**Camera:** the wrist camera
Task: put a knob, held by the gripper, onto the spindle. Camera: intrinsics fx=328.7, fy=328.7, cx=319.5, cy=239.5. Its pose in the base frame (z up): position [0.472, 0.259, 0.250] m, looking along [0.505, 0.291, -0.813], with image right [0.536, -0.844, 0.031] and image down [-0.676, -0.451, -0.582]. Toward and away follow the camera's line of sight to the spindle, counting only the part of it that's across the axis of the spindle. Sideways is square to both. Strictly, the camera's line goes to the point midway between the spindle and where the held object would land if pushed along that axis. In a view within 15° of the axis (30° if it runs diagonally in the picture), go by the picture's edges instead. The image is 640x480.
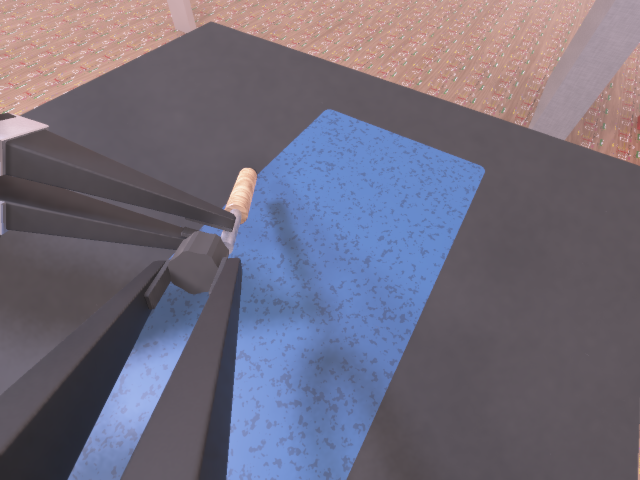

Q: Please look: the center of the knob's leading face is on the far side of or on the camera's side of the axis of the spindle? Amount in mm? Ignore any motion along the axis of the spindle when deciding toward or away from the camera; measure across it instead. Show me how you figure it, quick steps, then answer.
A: Leading end at x=205, y=251, spindle at x=224, y=248
Gap along the axis ≈ 13.3 mm
Pushed straight on, it lands at x=210, y=238
Its miss has a component of 4.7 px towards the camera
Scale that way ≈ 1.6 px/mm
Offset = 4.7 / 1.6 = 2.9 mm
Final answer: camera's side, 2.9 mm
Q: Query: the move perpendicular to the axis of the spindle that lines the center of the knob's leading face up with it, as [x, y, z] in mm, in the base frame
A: [1.8, -6.9, -5.7]
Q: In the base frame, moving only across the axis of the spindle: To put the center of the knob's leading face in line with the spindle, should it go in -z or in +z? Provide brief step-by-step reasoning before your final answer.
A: Move right ≈ 8.7 mm, along [0.40, -0.83, -0.39]
Move away from the camera ≈ 2.9 mm, along [-0.58, 0.10, -0.81]
z: 8.7 × -0.39 + 2.9 × -0.81 = -5.7 mm
Final answer: -z
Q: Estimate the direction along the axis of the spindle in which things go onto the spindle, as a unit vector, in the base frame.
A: [0.71, 0.55, -0.44]
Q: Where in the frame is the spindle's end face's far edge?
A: x=222, y=254
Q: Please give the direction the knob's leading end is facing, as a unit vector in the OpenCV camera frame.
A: [-0.07, -0.46, 0.88]
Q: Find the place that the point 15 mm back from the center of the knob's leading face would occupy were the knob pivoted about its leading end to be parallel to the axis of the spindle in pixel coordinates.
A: x=198, y=267
